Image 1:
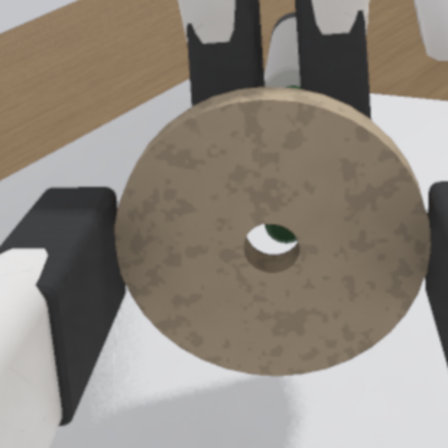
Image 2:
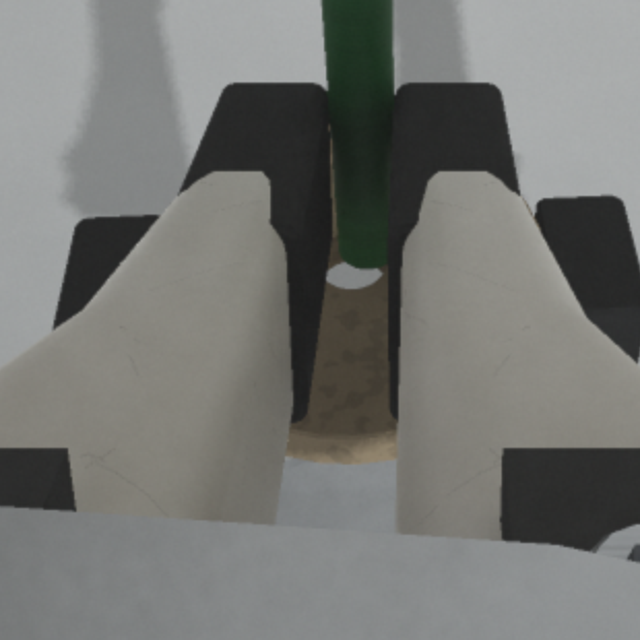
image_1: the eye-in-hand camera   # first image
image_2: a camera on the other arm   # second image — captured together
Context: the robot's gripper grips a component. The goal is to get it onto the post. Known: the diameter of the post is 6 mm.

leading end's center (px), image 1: (273, 230)
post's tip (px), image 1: (286, 226)
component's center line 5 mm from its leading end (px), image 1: (271, 248)
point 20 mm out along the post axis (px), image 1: (281, 302)
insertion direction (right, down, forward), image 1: [0.03, -0.37, 0.93]
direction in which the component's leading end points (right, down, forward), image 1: [0.04, -0.41, 0.91]
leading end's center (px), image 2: (352, 260)
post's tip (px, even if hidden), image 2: (368, 252)
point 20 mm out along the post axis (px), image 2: (373, 364)
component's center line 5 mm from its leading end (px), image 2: (353, 288)
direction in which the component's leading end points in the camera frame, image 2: [0.01, -0.69, -0.72]
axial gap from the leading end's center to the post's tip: 1.1 mm
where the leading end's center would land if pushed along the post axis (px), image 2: (351, 253)
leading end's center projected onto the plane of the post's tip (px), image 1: (273, 226)
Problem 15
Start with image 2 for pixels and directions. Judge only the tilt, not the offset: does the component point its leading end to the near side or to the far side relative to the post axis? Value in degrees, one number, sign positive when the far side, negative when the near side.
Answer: -3
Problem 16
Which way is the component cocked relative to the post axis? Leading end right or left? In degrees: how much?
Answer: 0°
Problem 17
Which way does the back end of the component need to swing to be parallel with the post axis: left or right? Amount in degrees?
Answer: 0°
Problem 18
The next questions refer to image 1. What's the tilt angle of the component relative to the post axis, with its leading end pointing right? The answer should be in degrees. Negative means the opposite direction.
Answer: 0
